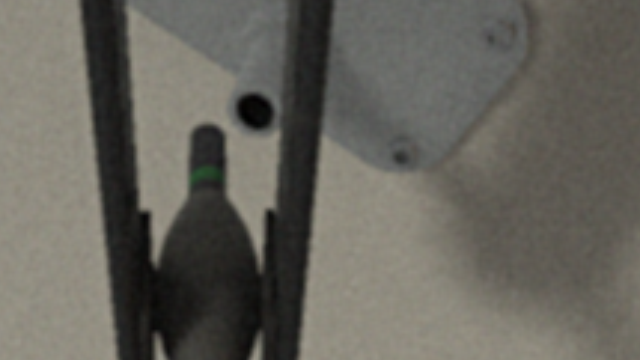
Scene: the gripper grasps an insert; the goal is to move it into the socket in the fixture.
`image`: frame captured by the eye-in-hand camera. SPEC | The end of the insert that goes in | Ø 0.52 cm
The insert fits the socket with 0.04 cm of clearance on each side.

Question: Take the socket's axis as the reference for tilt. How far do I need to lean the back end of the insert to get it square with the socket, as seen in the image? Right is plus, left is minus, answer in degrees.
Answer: -18°

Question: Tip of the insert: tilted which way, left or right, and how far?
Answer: 18° to the left

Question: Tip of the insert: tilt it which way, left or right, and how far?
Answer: 18° to the right

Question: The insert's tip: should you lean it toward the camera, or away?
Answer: away

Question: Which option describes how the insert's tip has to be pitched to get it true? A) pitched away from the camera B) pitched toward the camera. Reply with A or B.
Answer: A

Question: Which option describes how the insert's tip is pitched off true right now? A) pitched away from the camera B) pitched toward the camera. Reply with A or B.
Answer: B

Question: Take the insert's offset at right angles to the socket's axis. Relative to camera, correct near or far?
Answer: Far

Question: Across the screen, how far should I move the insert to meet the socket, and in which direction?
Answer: 4.6 mm to the right

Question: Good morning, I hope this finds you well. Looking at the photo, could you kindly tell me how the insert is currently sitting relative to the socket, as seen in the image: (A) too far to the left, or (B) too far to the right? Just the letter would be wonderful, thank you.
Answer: A
